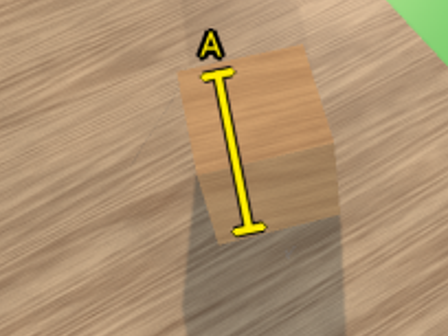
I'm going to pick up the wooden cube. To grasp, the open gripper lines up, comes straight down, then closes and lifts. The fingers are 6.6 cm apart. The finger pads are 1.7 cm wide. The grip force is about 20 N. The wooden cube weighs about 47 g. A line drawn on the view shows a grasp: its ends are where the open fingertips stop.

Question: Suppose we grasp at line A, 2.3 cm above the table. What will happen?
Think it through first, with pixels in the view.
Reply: Open fingertips: [217, 74] and [249, 229]
Way in: clear.
The fingers overlap it by 2.0 cm from their tips.
Width at the pads: 4.2 cm
Once gripped, the pads press on it head-on.
Weight: about 47 g
Center of mass: [260, 144], 0.9 cm horizontally from the middle of where it's gripped
The pads can hold that.
Answer: It's held firmly, and lifts cleanly.
